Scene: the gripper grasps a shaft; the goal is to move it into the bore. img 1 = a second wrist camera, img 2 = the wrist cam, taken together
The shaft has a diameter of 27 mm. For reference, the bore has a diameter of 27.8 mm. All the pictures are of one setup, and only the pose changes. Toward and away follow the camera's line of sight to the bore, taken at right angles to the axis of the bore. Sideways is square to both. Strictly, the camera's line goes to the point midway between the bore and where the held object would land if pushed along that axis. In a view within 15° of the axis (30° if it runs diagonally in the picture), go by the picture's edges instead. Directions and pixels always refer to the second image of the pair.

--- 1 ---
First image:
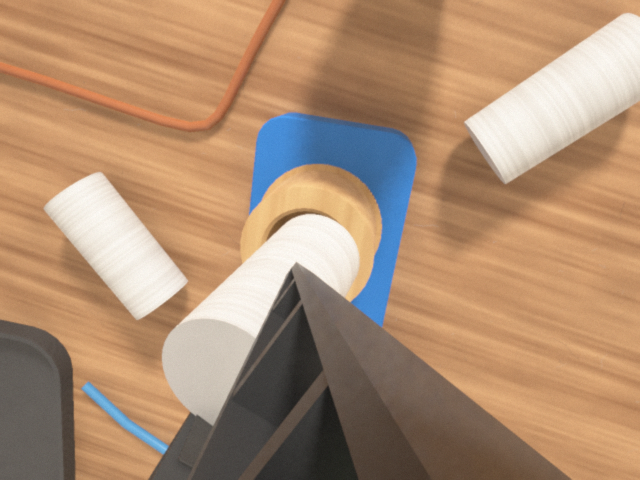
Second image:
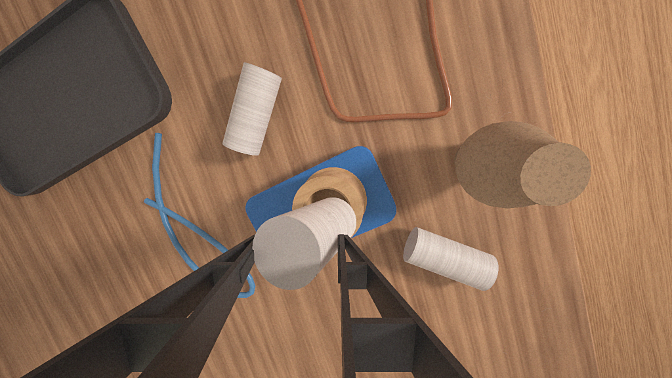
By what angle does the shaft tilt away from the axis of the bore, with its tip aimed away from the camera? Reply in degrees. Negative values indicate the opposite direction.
+1

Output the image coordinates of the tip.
(333, 220)

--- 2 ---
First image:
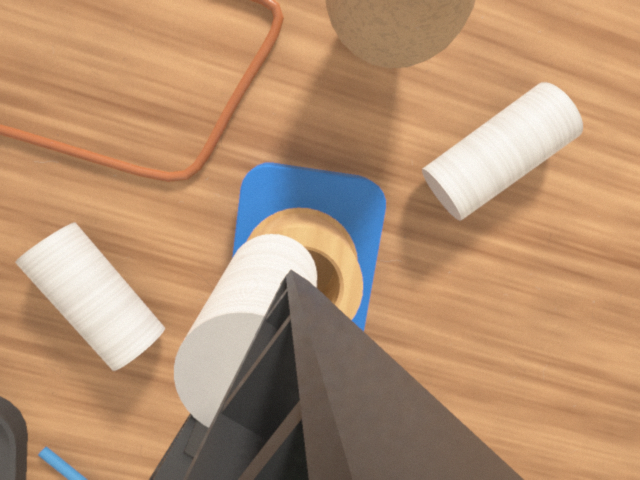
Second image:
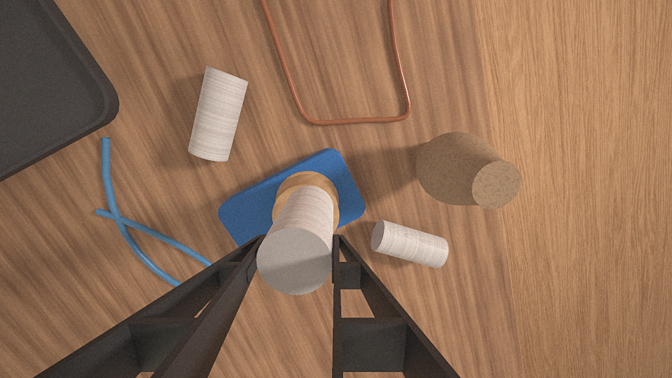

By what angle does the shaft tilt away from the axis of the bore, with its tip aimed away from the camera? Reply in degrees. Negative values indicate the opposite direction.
+1

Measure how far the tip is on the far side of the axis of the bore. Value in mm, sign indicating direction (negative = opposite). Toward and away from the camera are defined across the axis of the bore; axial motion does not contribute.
-13.5

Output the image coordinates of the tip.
(309, 208)
